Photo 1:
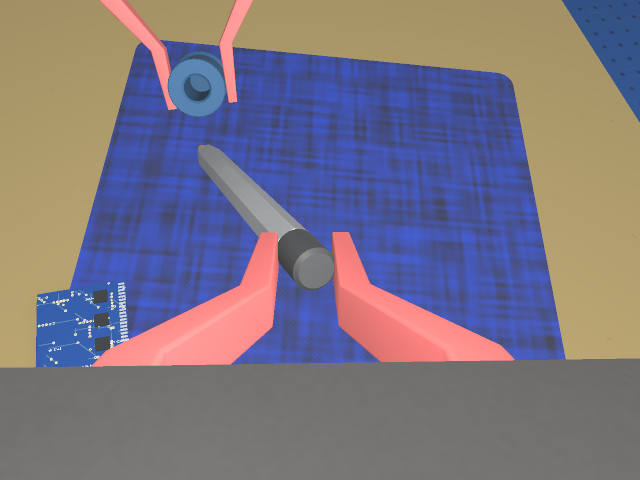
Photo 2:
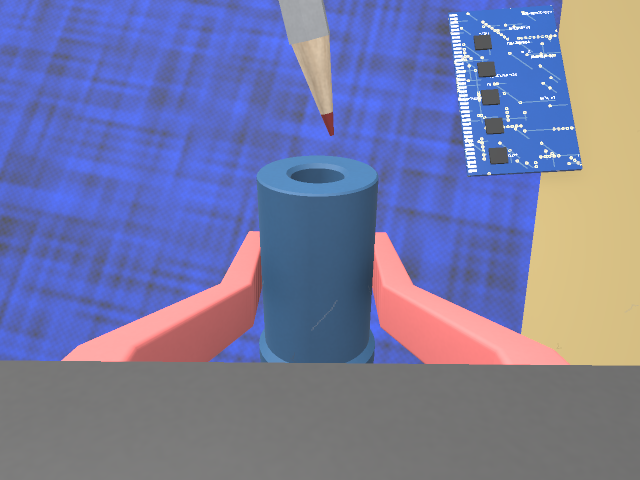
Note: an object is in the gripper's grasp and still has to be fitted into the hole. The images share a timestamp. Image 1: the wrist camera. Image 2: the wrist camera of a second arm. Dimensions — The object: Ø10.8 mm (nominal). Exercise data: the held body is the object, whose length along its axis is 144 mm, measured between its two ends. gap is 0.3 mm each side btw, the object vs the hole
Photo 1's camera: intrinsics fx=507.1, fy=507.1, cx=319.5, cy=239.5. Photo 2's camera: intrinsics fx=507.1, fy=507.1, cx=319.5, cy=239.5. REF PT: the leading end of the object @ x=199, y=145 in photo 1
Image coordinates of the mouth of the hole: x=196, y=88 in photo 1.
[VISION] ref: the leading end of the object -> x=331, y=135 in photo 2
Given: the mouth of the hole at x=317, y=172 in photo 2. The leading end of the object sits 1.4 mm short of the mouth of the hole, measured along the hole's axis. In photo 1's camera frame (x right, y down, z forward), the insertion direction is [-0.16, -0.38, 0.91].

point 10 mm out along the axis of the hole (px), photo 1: x=195, y=90
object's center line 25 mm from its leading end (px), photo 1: x=210, y=157
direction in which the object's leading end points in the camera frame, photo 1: [-0.39, -0.36, 0.85]
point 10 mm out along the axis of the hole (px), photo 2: x=317, y=124
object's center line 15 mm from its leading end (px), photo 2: x=318, y=74
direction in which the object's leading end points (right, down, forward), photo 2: [0.23, 0.89, 0.40]
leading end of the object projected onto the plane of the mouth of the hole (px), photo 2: x=331, y=140
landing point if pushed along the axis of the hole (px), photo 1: x=199, y=145
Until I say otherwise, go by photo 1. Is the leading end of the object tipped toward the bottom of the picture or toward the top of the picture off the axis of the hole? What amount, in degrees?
up, 0.2 degrees
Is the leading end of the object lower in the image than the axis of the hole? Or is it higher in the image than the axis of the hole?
lower
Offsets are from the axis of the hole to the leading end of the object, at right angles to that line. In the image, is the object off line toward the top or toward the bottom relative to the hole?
Toward the bottom
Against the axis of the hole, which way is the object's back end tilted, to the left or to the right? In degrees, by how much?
right, 13.6 degrees
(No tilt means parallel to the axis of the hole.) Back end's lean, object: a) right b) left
a
